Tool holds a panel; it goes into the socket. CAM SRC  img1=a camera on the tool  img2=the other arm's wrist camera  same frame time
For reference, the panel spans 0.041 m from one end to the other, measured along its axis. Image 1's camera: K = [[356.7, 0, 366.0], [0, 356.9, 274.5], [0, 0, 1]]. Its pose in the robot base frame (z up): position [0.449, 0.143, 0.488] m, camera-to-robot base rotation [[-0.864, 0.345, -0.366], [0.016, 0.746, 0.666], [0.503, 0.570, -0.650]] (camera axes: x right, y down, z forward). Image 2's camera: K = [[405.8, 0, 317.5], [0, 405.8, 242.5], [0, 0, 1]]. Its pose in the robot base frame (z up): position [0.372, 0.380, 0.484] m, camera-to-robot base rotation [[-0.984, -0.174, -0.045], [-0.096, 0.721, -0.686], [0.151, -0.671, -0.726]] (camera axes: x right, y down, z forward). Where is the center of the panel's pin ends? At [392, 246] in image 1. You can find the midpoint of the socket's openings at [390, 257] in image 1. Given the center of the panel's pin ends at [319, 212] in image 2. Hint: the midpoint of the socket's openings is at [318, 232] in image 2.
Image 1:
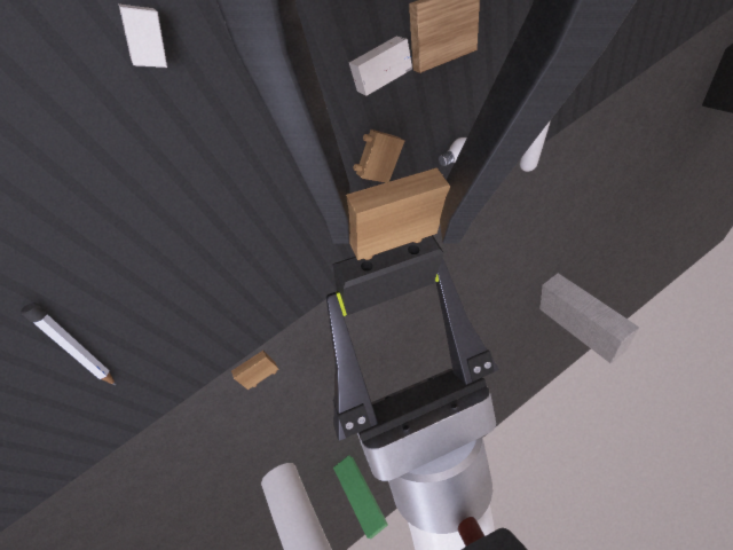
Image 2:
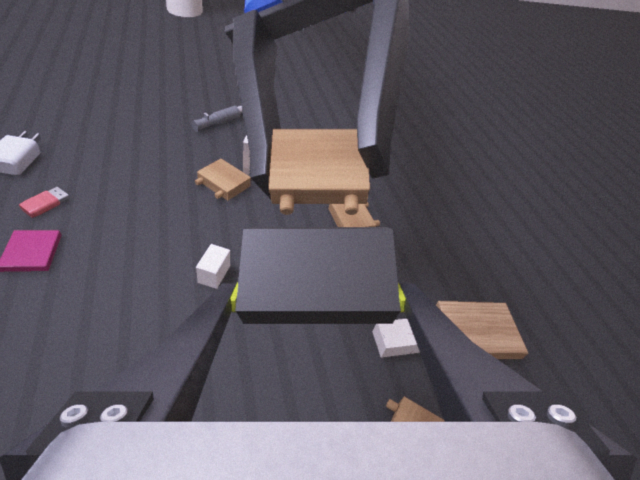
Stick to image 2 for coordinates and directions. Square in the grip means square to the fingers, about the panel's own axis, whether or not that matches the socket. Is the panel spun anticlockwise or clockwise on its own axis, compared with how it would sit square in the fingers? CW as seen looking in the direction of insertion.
Anticlockwise
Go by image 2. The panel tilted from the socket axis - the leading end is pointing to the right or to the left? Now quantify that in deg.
0°
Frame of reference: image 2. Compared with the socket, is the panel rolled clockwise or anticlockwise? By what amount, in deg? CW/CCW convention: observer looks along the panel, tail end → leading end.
0°
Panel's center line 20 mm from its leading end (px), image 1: [395, 221]
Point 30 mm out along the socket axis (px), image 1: [394, 221]
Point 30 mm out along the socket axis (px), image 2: [318, 173]
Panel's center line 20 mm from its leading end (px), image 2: [319, 173]
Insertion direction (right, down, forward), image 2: [0.00, 0.89, -0.46]
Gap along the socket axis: 0.0098 m
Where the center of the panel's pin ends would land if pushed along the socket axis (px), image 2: [319, 232]
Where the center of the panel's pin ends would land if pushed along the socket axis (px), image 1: [390, 257]
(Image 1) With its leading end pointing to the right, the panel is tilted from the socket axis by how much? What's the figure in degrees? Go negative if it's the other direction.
0
